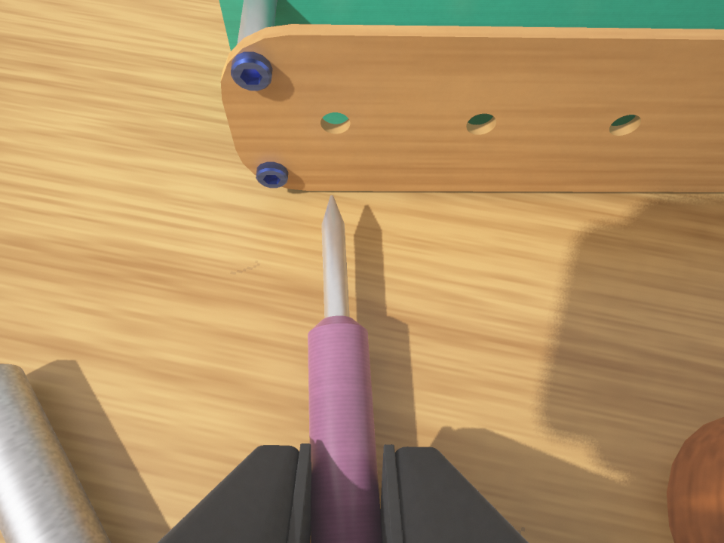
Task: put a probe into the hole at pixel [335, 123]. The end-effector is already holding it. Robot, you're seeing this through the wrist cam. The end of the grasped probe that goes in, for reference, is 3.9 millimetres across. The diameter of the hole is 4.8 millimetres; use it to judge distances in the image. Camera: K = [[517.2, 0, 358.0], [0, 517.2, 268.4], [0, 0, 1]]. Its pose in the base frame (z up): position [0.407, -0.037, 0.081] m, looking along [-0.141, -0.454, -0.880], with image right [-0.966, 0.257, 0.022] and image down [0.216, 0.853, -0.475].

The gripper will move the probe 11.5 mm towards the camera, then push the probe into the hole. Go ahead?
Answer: No. Swing the probe's tail end 2.8° left, pivoting on its tip. Then make that move, and slide it straight in.
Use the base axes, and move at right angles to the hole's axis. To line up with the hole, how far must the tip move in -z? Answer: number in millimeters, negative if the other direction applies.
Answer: -11.5
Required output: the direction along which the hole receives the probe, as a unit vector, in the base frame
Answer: [-0.25, -0.97, 0.00]
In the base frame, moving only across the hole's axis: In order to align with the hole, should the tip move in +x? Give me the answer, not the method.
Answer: no
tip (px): (331, 196)
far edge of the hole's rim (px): (335, 133)
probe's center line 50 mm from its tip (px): (345, 512)
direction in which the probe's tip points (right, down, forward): [-0.06, -0.90, 0.44]
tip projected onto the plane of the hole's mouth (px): (332, 169)
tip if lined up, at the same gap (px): (335, 151)
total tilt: 3.4°
